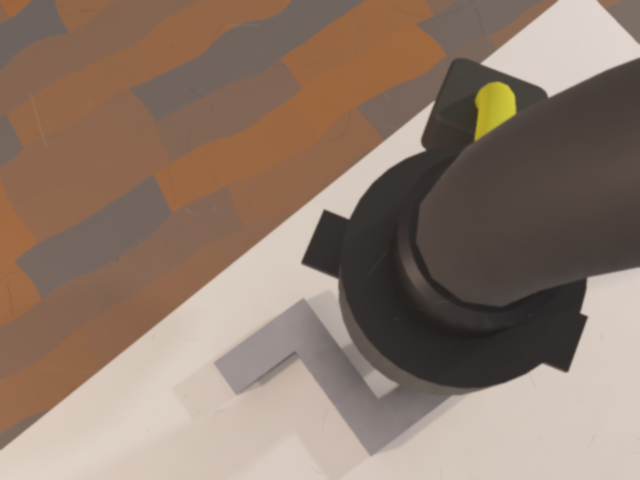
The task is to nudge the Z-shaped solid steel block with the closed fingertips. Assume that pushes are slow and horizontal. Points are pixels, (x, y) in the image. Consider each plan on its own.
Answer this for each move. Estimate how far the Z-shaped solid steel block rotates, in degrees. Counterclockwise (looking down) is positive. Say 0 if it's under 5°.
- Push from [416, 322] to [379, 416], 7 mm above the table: -20
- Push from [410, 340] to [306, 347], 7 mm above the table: 17
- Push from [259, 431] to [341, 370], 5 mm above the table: 0
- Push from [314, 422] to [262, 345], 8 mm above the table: -11
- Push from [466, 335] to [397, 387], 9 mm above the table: -17
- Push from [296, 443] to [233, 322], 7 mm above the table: -26
